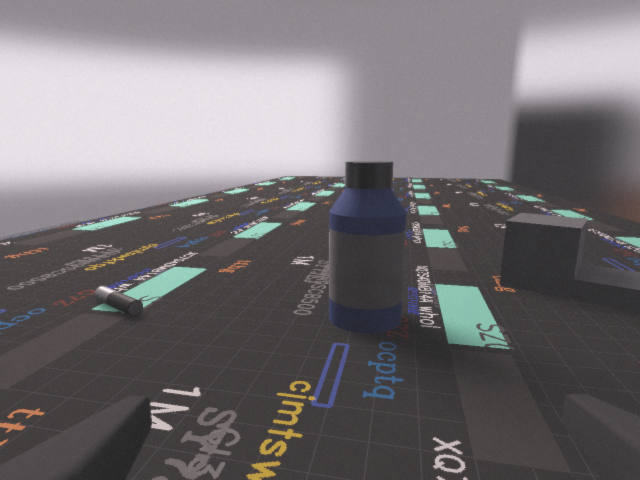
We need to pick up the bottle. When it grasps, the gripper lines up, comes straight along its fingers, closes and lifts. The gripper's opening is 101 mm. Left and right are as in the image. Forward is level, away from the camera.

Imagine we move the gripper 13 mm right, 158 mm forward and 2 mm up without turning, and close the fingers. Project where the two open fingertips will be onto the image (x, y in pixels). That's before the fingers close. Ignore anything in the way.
[274, 246] and [434, 246]

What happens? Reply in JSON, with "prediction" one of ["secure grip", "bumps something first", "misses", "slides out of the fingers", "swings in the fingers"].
{"prediction": "secure grip"}

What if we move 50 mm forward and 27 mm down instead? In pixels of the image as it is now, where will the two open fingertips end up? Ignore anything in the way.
[211, 390] and [475, 389]

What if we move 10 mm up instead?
[147, 375] and [568, 374]

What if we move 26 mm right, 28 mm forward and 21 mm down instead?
[272, 411] and [581, 410]

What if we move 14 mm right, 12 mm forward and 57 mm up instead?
[207, 170] and [622, 171]
